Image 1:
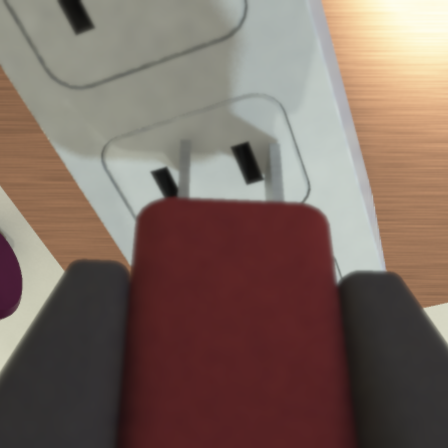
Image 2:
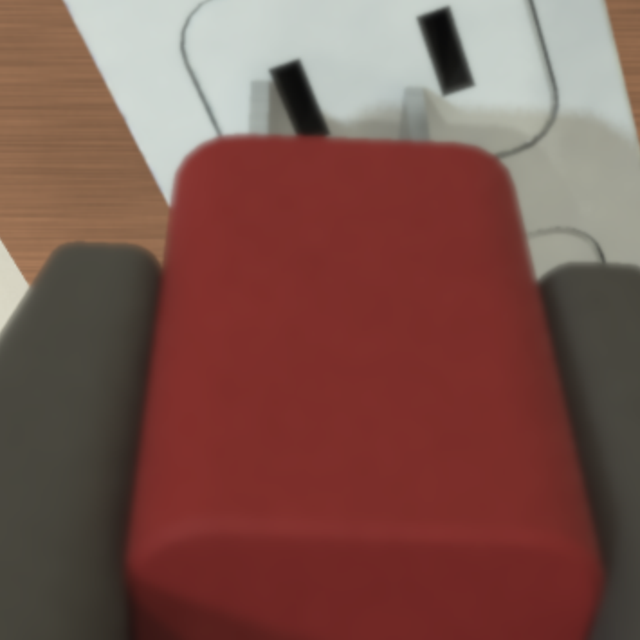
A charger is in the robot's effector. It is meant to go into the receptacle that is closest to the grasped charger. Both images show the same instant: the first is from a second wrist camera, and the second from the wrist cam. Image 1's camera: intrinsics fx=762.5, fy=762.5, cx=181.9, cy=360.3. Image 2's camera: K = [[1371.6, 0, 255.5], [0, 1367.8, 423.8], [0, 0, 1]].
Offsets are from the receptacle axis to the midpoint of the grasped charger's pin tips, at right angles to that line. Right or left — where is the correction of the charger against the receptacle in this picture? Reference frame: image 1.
Left
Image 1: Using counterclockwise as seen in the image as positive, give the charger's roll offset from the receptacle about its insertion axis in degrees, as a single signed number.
-24
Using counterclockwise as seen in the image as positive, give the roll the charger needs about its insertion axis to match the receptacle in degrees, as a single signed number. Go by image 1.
24
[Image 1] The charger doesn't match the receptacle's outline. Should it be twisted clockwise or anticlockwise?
anticlockwise
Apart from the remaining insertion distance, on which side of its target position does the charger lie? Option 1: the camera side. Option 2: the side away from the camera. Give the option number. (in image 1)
1
